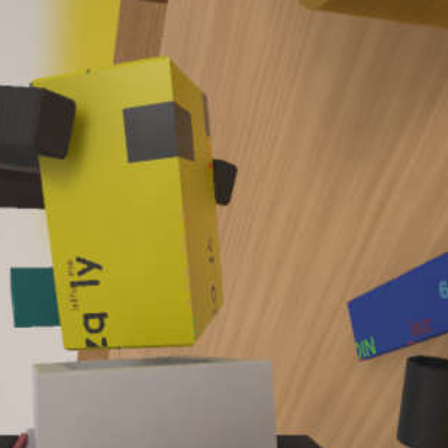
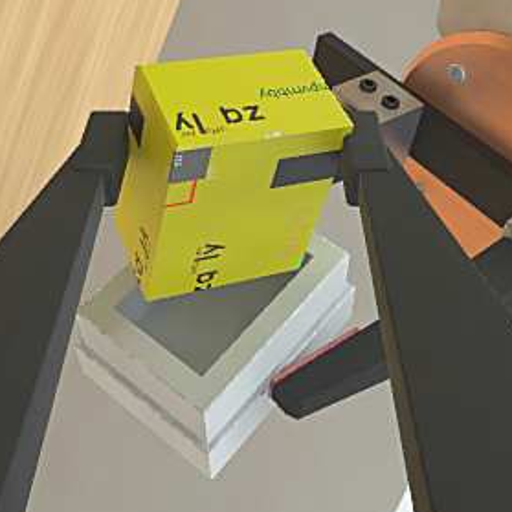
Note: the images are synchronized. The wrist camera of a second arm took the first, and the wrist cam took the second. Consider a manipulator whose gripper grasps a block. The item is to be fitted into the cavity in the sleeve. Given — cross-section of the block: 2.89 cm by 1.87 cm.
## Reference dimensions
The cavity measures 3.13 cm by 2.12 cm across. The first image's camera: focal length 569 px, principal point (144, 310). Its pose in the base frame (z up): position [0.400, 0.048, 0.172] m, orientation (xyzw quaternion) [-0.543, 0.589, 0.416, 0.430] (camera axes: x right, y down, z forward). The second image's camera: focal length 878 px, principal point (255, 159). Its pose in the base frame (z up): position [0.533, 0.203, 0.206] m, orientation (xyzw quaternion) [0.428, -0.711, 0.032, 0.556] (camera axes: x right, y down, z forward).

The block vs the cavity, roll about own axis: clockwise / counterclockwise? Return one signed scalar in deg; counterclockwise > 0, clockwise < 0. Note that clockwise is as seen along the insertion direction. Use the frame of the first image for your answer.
-28.3
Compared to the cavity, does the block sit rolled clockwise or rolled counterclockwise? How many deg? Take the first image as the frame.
28.3° clockwise
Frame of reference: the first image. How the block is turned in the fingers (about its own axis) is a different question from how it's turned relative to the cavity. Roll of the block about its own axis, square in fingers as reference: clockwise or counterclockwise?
counterclockwise
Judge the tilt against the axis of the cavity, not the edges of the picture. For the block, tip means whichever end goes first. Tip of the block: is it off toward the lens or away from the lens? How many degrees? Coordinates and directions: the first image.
Away from the lens, 12.9°
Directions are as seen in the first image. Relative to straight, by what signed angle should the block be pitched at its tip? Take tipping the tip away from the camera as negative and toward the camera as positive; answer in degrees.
+12.9°
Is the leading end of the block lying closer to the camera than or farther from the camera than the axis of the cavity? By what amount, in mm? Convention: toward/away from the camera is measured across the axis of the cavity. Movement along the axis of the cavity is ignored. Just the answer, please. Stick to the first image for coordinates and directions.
1.4 mm closer
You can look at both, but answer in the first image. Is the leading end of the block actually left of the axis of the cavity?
no
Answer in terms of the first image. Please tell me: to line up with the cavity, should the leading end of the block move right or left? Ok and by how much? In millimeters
4.2 mm left
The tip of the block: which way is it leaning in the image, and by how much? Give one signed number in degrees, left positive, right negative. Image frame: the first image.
-3.2°
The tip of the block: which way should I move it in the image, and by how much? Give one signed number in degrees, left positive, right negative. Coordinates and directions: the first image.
3.2°
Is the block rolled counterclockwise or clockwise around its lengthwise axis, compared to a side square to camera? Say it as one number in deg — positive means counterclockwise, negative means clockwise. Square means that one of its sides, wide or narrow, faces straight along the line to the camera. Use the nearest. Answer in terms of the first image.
-15.6
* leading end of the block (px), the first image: (153, 326)
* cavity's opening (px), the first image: (129, 362)
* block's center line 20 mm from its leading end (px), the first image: (140, 199)
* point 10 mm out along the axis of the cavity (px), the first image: (126, 300)
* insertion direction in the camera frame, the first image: [0.05, 1.00, -0.05]
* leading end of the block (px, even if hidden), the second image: (206, 245)
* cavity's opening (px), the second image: (215, 281)
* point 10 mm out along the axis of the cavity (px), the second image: (212, 250)
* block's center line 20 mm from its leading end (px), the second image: (225, 168)
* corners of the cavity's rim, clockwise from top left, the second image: (112, 307), (227, 199), (314, 256), (201, 377)
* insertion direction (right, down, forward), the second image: [0.01, 0.64, 0.77]
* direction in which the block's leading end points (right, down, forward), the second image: [-0.20, 0.70, 0.69]
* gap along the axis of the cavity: 5.6 mm
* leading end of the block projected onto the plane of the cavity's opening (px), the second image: (207, 262)
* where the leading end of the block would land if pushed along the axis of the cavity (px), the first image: (155, 361)
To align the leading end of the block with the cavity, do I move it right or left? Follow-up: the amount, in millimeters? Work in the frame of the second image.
1.1 mm right
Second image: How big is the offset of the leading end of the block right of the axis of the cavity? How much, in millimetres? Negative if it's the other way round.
-1.1
